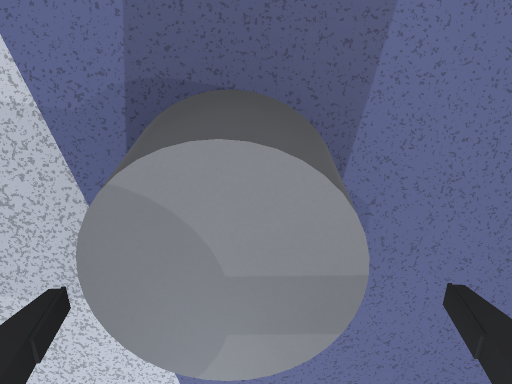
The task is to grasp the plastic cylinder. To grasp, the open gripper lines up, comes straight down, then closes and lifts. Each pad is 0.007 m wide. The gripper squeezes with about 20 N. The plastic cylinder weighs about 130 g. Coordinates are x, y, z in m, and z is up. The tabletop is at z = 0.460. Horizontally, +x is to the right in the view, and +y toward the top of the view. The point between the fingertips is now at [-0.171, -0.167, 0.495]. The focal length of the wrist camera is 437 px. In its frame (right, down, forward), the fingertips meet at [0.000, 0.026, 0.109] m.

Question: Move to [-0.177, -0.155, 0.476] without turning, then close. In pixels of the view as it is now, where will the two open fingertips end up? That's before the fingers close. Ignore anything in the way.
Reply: [63, 218] and [405, 214]

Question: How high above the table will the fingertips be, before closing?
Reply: 0.016 m

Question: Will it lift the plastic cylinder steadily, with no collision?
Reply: Yes.

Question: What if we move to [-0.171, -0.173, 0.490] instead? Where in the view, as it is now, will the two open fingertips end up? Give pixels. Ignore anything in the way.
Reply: [79, 303] and [434, 300]

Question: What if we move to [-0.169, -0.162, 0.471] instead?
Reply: [102, 232] and [423, 229]
